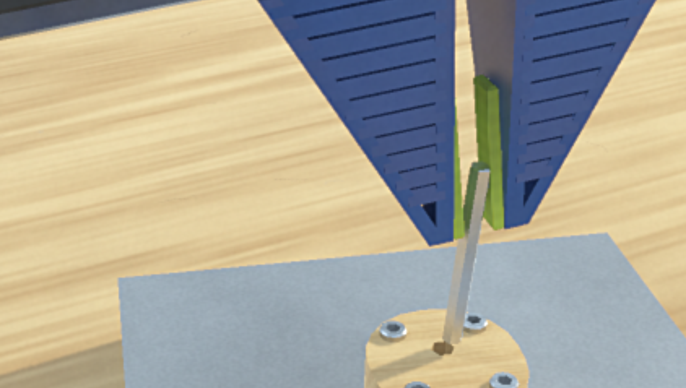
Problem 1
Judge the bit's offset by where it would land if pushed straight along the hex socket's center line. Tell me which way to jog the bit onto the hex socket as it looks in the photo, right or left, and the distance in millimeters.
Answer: Left, 1 millimeter
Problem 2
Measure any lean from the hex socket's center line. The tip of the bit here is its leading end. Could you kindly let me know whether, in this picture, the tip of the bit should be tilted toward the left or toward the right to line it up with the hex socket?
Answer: The tip should be tilted toward the right.
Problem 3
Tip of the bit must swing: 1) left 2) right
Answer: 2
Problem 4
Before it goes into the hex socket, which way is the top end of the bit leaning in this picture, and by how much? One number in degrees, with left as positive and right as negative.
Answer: -3°
